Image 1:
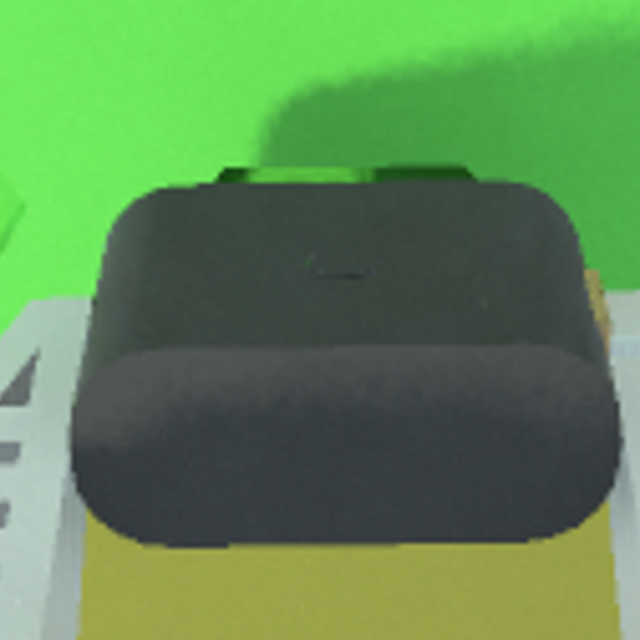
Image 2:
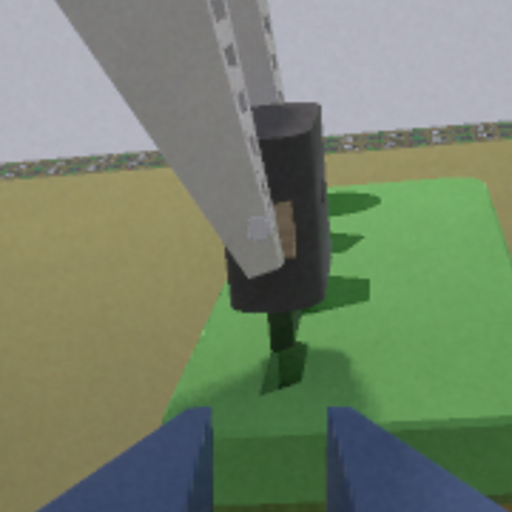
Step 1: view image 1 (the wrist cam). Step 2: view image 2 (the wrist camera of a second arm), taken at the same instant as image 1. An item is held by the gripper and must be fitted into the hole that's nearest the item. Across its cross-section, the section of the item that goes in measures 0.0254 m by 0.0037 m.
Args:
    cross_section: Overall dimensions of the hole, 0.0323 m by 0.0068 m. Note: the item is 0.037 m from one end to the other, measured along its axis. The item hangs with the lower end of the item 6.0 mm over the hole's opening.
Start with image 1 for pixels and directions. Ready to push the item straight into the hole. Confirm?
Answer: Yes. It's lined up and straight, so push it straight in.
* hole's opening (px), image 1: (344, 203)
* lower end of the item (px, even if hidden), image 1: (341, 224)
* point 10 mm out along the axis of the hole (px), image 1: (345, 253)
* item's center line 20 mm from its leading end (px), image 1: (343, 335)
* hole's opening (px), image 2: (286, 363)
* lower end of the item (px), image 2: (288, 330)
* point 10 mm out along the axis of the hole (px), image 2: (281, 309)
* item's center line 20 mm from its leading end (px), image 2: (278, 219)
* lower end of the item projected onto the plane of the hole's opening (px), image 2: (291, 362)
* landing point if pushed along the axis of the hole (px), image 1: (341, 195)
